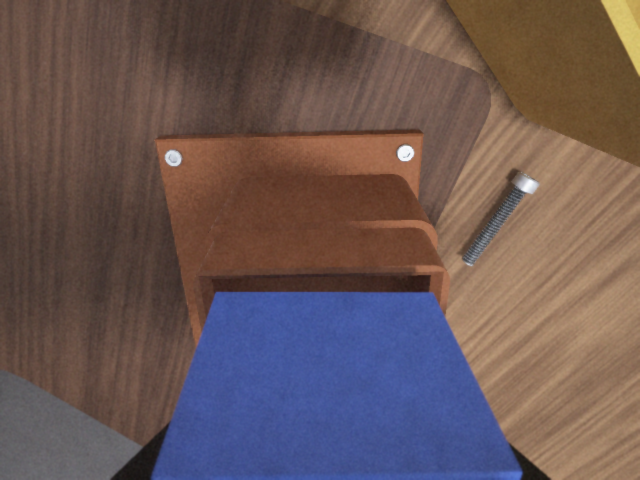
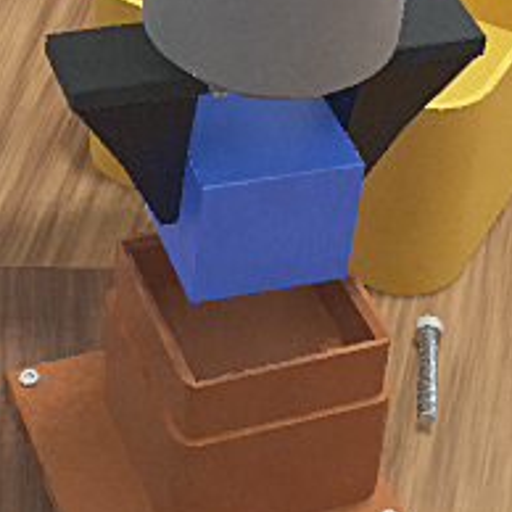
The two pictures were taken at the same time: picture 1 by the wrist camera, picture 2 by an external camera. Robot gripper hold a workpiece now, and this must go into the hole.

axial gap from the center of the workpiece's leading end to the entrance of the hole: 10.0 mm
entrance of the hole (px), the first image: [323, 367]
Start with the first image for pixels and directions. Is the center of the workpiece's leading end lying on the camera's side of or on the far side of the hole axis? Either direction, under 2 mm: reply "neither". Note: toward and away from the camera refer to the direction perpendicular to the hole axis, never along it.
camera's side
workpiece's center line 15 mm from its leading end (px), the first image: [326, 437]
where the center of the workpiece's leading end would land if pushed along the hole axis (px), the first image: [322, 340]
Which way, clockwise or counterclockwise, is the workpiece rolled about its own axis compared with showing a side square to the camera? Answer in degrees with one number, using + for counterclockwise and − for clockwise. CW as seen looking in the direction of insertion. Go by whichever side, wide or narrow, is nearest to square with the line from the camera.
-4
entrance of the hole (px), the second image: [250, 288]
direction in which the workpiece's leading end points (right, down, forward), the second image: [-0.03, 0.80, 0.60]
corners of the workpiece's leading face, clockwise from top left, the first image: [216, 290], [432, 291], [408, 439], [231, 441]
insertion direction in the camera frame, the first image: [0.00, -0.44, 0.90]
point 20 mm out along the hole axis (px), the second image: [256, 227]
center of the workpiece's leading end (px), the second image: [241, 237]
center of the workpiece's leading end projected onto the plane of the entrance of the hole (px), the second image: [238, 266]
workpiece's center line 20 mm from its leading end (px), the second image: [248, 174]
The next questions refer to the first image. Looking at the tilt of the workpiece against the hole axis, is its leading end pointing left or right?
left
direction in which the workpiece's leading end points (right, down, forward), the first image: [-0.03, -0.44, 0.90]
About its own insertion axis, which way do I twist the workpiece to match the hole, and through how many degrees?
Counterclockwise, through 3 degrees.
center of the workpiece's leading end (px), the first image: [322, 373]
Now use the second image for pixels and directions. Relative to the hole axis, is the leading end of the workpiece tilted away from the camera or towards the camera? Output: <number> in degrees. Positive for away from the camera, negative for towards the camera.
-1
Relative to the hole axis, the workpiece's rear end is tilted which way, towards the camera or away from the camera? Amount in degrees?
1 degree away
